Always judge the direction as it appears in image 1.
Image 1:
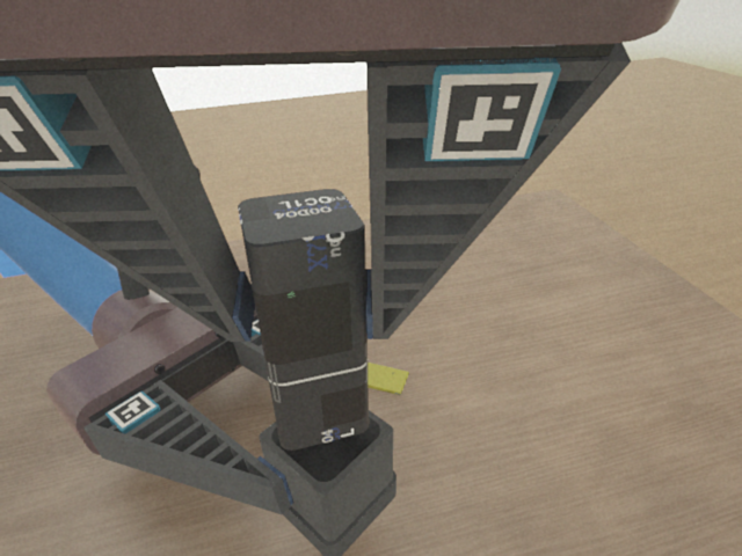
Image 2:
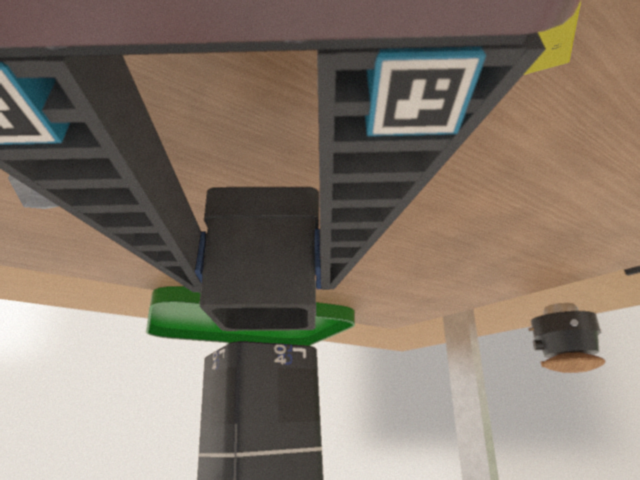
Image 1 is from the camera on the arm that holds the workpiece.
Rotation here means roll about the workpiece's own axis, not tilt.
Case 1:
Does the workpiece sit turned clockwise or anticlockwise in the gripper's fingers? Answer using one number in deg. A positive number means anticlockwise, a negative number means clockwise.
17
